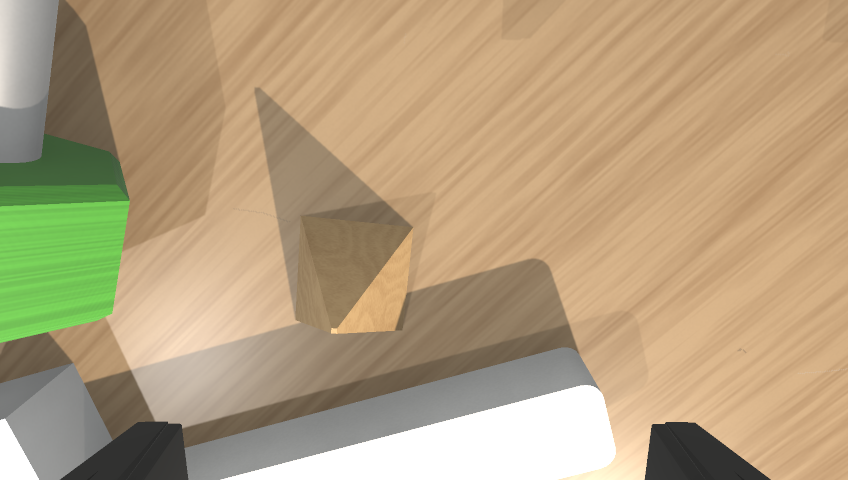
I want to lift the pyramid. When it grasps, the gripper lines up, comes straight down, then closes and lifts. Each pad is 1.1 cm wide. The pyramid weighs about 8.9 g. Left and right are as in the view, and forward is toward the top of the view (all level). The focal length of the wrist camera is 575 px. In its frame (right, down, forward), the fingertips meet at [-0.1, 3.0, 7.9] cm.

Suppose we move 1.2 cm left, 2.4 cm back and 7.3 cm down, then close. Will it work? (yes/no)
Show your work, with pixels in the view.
Open fingertips: [256, 362] and [489, 362]
Their height above the table: 2.2 cm
Way in: clear.
Between the pads: nothing. They close 0.4 cm to the side of it.
Answer: no

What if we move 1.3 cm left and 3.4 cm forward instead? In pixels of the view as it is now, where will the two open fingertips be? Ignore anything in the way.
[48, 213] and [569, 216]

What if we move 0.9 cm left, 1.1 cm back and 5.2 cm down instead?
[239, 353] and [515, 354]

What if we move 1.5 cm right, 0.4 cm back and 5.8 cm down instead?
[348, 317] and [614, 318]
